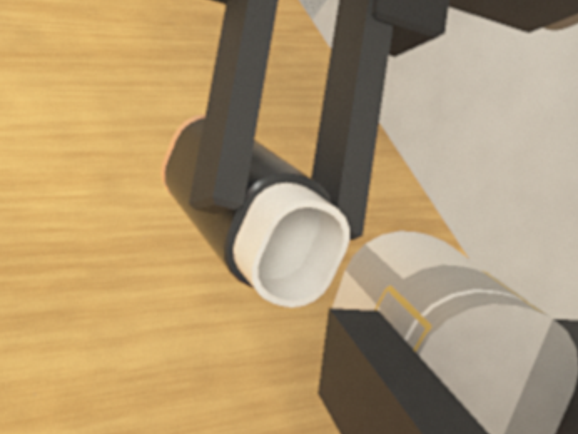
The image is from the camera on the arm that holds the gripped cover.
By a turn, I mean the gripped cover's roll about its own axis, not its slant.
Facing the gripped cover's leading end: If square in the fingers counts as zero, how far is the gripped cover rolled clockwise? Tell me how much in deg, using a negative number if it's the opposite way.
-11
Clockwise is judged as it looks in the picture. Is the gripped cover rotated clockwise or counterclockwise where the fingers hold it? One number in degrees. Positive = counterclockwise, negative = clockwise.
-11
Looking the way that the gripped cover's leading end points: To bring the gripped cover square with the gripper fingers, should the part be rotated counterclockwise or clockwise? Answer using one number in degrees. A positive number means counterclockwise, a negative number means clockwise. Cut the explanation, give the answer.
11
